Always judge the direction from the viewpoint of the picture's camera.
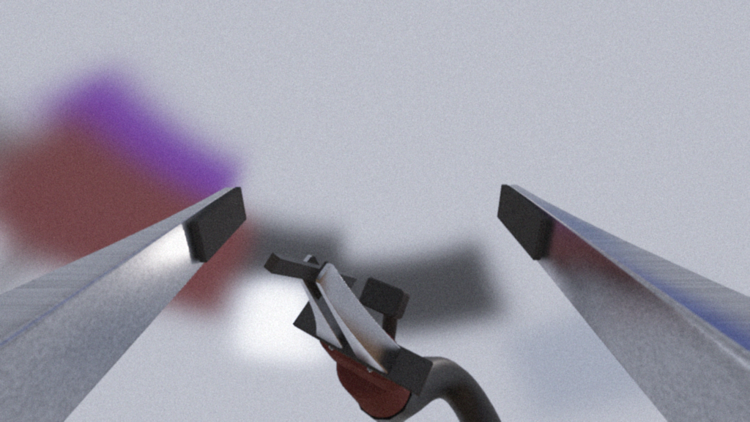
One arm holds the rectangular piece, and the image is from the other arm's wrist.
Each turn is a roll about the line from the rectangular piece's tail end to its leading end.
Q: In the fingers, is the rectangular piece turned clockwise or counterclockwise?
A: Clockwise
